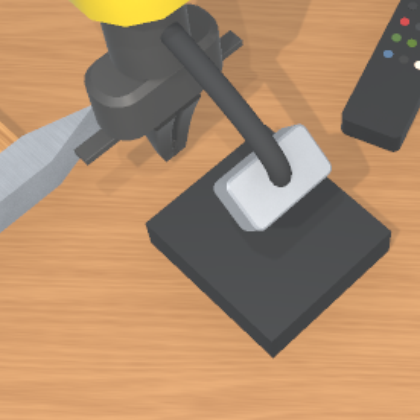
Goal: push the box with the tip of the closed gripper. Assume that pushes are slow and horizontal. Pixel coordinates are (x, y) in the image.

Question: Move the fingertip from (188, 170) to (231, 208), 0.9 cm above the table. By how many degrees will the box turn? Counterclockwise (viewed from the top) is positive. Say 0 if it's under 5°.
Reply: 0
